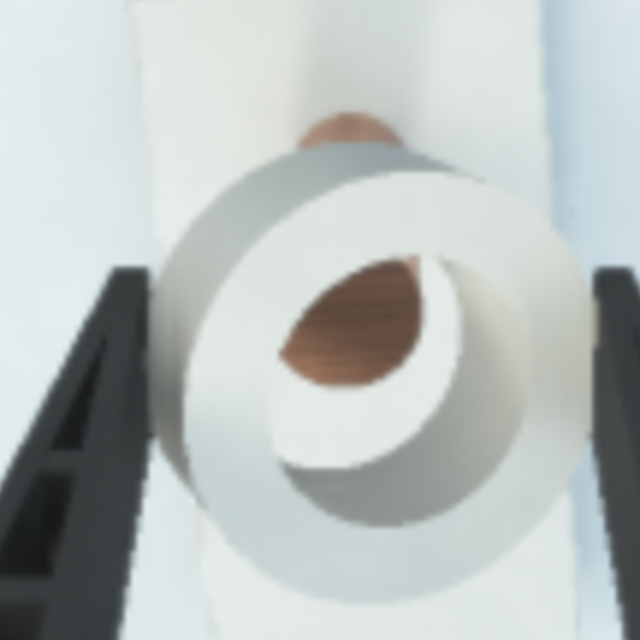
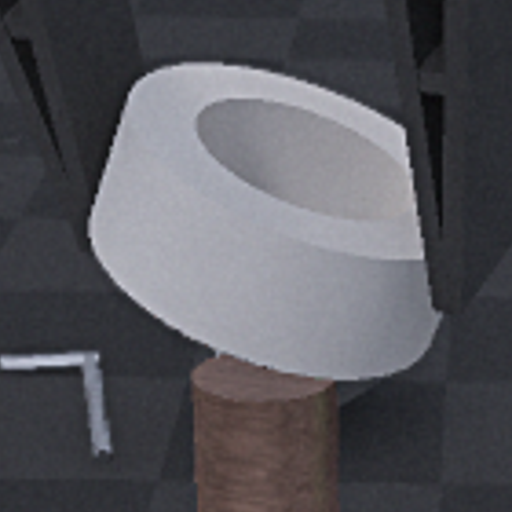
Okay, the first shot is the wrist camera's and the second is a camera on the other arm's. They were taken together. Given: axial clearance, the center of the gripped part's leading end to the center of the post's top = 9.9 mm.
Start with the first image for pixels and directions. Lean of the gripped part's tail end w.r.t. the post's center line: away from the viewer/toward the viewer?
Toward
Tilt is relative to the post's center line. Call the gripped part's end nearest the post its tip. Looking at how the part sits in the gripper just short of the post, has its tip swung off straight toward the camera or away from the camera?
Its tip has swung 3° away from the camera.
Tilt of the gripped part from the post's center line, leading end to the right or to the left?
Left
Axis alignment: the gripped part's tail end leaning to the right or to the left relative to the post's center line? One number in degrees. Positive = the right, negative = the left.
21
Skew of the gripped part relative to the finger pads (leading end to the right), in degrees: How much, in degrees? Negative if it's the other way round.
-21
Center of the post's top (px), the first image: (344, 313)
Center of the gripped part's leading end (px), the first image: (341, 345)
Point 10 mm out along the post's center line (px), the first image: (342, 350)
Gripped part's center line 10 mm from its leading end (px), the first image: (386, 380)
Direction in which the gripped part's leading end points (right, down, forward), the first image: [-0.37, -0.24, 0.90]
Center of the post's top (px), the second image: (264, 374)
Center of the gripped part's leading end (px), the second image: (262, 278)
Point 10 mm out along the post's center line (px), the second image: (261, 278)
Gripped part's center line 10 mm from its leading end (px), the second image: (295, 190)
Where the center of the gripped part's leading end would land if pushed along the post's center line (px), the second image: (265, 373)
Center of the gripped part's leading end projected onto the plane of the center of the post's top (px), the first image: (343, 310)
